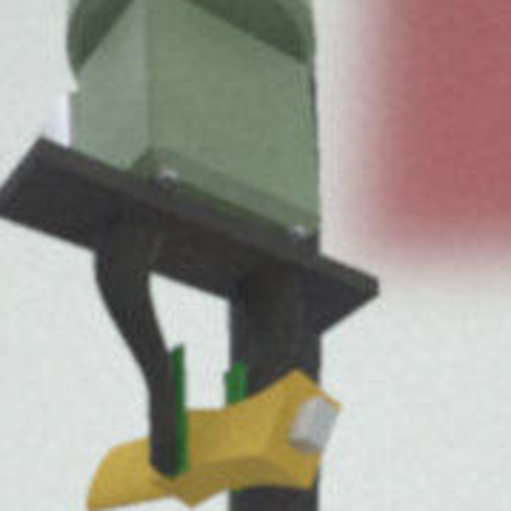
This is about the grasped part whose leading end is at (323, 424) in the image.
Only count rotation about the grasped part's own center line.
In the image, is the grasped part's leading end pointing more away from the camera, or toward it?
Toward
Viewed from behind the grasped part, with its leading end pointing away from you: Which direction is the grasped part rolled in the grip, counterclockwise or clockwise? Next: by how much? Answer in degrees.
19 degrees counterclockwise
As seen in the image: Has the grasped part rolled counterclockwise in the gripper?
No
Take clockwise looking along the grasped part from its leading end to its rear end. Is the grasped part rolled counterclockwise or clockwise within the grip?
Clockwise
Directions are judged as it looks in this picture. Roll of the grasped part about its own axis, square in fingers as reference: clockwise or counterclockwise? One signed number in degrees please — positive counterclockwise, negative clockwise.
-19
